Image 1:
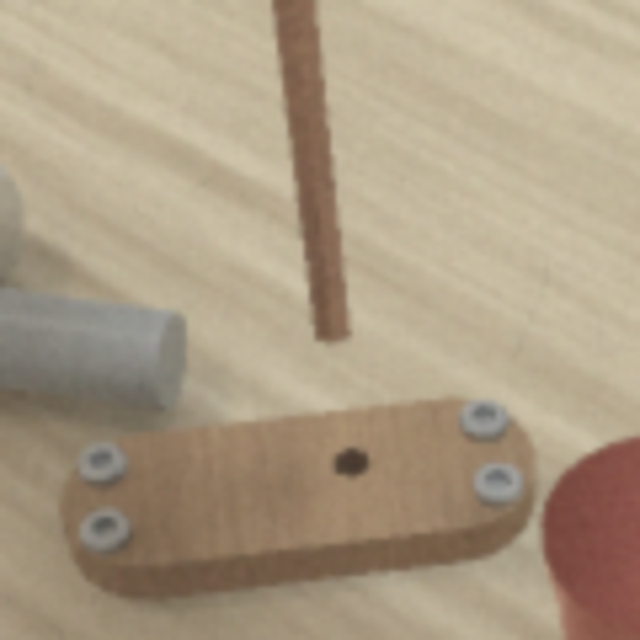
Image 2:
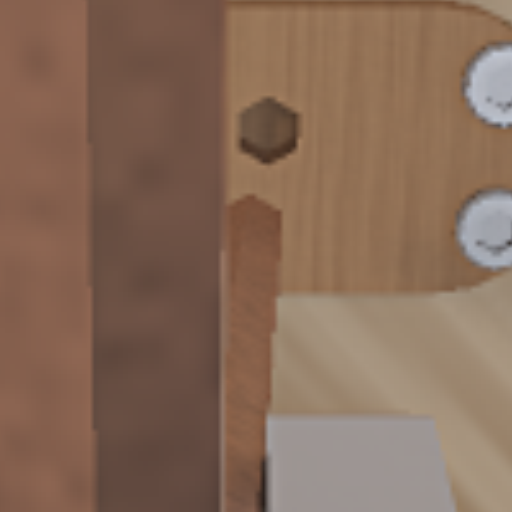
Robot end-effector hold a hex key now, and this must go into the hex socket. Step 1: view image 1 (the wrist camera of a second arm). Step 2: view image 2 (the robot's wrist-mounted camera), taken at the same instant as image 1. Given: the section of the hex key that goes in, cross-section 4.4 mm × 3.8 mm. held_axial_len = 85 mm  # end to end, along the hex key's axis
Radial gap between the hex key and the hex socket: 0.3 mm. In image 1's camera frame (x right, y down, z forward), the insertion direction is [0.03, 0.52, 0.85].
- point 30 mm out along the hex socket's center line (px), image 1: [338, 269]
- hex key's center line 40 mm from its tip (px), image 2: [220, 410]
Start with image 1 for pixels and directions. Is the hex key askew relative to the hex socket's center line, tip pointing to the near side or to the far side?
near side
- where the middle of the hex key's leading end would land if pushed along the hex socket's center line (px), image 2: [250, 155]
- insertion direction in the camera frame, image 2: [0.02, -0.37, 0.93]
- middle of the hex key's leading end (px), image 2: [250, 228]
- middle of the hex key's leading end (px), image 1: [332, 332]
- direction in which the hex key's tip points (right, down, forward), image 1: [0.06, 0.56, 0.83]
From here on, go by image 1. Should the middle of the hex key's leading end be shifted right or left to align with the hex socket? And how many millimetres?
right, 1.1 mm
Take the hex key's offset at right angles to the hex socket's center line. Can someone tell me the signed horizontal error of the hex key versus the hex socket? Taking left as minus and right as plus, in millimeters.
-1.1 mm
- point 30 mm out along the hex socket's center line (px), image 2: [271, 227]
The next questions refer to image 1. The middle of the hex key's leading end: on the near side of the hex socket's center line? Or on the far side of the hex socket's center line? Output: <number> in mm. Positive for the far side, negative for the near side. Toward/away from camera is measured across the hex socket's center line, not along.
-1.8
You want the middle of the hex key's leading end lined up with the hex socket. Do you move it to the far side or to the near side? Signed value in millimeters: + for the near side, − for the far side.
-1.8
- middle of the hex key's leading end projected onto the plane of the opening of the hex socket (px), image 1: [343, 474]
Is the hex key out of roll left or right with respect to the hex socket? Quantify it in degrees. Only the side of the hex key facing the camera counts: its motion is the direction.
0°
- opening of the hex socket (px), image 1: [351, 462]
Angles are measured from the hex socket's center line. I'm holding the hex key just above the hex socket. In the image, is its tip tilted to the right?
Yes
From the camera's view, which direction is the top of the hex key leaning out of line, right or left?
Left
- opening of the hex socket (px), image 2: [267, 131]
